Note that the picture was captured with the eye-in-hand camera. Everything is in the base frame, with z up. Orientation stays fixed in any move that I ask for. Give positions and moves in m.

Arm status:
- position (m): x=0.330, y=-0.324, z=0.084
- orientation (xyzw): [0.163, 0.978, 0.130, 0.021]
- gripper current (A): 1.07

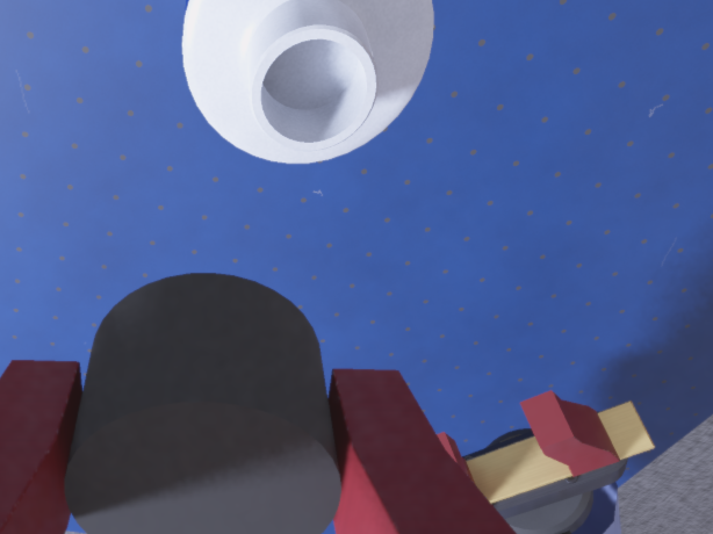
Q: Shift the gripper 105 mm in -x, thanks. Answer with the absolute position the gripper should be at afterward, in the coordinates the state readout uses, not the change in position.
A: x=0.225, y=-0.324, z=0.084
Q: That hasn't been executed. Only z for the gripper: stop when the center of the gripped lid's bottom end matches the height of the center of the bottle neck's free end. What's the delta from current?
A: x=0.000, y=0.000, z=-0.087
